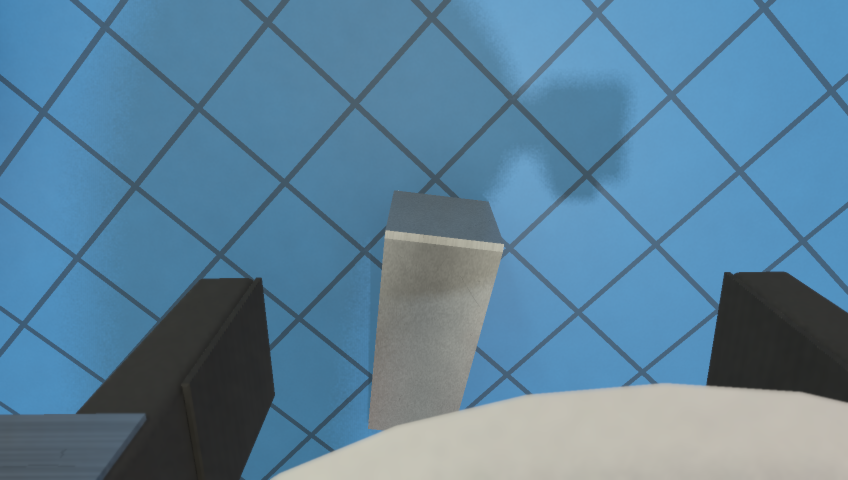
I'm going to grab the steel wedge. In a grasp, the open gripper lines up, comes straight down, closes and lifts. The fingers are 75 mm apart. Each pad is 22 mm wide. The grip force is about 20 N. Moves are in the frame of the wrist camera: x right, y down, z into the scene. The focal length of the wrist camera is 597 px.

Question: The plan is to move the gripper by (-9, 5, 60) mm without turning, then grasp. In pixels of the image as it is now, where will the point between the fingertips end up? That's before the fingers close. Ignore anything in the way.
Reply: (433, 317)

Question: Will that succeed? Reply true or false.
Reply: true

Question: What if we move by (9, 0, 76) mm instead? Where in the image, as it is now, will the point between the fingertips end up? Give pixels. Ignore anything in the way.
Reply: (491, 294)

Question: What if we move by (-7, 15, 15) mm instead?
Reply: (447, 402)

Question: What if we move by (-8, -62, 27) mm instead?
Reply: (440, 25)

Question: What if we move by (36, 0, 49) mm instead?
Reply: (612, 304)

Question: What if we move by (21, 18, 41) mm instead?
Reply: (558, 385)

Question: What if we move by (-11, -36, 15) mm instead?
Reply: (427, 140)
